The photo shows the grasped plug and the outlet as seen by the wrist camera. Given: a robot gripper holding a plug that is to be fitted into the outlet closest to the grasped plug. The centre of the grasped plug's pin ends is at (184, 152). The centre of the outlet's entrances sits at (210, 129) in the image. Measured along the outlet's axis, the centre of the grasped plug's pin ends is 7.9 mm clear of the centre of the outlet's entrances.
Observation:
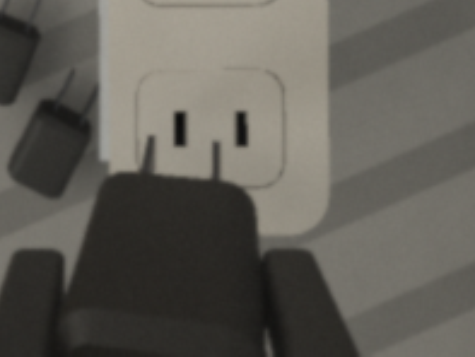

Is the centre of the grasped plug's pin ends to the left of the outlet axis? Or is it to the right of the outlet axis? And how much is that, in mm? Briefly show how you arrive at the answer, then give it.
Tip at (184, 152), outlet at (210, 129)
Gap along the axis ≈ 7.9 mm
Pushed straight in, it lands at (181, 129)
Its miss has a component of 29.4 px to the left
Scale that way ≈ 4.78 px/mm
Offset = 29.4 / 4.78 = 6.2 mm
Final answer: 6.2 mm left

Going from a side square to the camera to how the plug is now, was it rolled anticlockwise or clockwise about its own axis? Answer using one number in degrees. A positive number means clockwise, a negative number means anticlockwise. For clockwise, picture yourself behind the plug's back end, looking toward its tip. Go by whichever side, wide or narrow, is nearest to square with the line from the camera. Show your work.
Across its tip, its midline runs from (148, 149) to (220, 156)
Square to the camera, that would run from (148, 145) to (220, 160)
So it's rolled about 6° anticlockwise
Final answer: -6

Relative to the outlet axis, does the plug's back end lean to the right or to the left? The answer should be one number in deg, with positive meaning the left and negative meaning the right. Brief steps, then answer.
Tip at (184, 152)
30 mm back along its center line: (170, 277)
If it were straight, that would be at (200, 278)
The difference has a component of 29.8 px to the left
At about 6.79 px/mm, that's 29.8 / 6.79 = 4.4 mm
Its back end leans asin(4.4 / 30) = 8° that way, so its tip points to the right
Final answer: 8

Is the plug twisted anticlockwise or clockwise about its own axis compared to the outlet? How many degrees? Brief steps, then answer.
Across its tip, its midline runs from (148, 149) to (220, 156)
Matched to the outlet, that would run from (148, 149) to (220, 155)
So it's rolled about 0°
Final answer: 0°
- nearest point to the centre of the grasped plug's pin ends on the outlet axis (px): (215, 152)
